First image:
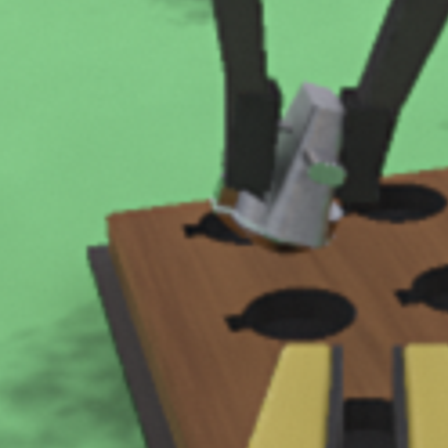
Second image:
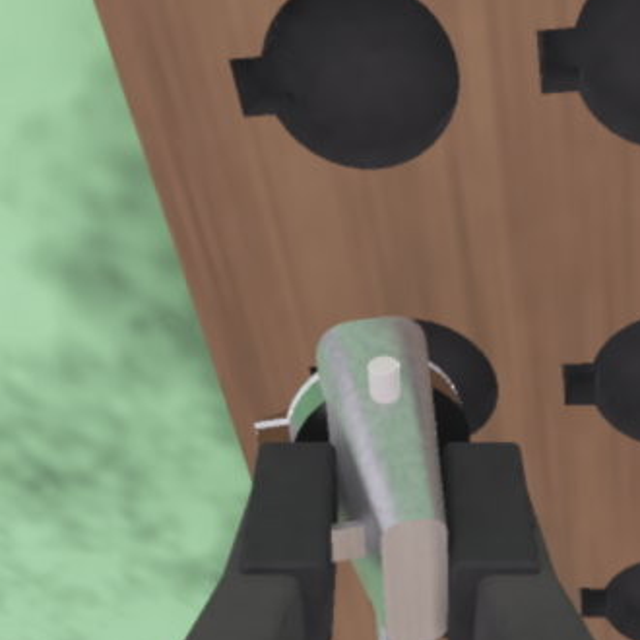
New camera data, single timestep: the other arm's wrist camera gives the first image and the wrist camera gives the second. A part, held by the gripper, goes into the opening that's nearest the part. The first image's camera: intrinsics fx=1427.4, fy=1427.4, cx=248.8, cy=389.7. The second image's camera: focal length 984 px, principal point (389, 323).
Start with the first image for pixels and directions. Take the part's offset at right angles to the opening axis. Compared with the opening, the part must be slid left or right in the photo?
Right
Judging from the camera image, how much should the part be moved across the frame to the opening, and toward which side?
4.5 mm toward the right
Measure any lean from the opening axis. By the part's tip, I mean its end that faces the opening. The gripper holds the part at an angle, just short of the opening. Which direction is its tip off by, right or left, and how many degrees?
Left, 20 degrees
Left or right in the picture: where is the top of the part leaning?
Right
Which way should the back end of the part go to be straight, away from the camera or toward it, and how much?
Toward the camera, 6 degrees.
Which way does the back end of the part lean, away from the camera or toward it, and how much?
Away from the camera, 6 degrees.
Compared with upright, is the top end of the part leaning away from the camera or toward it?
away
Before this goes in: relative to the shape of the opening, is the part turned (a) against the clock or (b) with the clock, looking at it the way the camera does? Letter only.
b
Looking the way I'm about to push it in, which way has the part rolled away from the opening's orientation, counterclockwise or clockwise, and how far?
Clockwise, 7°.
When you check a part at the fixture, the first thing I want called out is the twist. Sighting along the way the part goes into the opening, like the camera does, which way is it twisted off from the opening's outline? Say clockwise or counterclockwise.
clockwise
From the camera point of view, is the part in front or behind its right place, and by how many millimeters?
Behind, 6.4 mm
